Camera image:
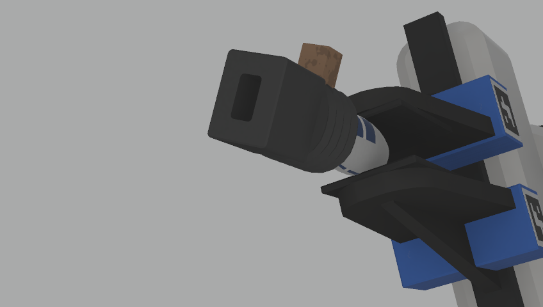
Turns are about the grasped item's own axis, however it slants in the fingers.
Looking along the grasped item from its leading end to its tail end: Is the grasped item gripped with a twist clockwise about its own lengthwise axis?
yes
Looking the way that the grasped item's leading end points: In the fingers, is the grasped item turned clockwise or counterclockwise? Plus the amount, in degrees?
counterclockwise, 28.8°
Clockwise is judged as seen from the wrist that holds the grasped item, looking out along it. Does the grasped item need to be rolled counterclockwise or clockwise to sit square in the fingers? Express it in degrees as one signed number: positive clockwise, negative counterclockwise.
+28.8
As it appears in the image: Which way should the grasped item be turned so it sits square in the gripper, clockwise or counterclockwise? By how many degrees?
counterclockwise, 28.8°
